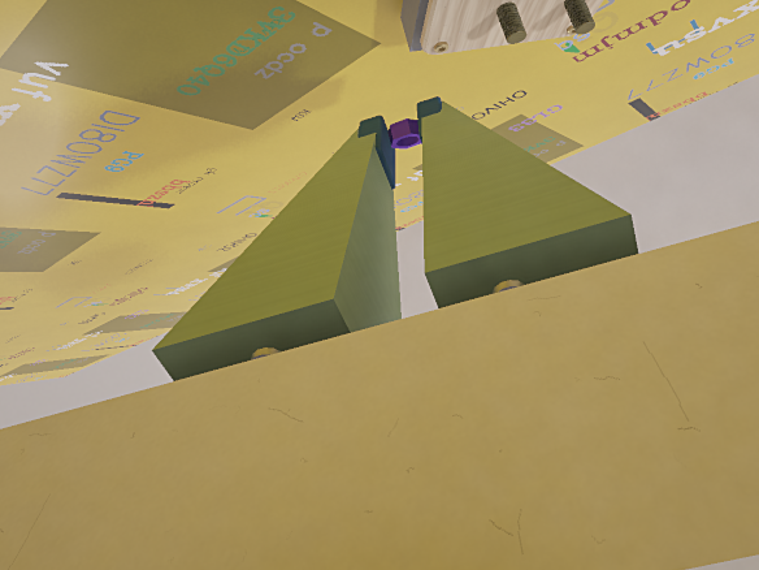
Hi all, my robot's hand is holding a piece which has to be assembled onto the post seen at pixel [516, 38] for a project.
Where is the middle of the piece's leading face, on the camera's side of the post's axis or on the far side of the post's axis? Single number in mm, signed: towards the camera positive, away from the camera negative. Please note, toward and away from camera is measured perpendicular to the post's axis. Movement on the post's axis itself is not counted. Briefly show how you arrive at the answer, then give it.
Leading end at (404, 126), post at (516, 38)
Gap along the axis ≈ 9.9 mm
Pushed straight on, it lands at (396, 97)
Its miss has a component of 19.4 px away from the camera
Scale that way ≈ 1.66 px/mm
Offset = 19.4 / 1.66 = 11.7 mm
So: -11.7
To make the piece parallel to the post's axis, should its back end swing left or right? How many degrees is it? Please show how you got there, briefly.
Leading end at (404, 126)
10 mm back along its center line: (411, 156)
If it were straight, that would be at (412, 156)
The difference has a component of 0.5 px left
At about 3.41 px/mm, that's 0.5 / 3.41 = 0.1 mm
Its back end leans asin(0.1 / 10) = 1° that way, so its leading end points right
So: 1° right
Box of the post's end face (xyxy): [506, 32, 527, 44]
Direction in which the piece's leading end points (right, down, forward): [-0.21, -0.90, 0.37]
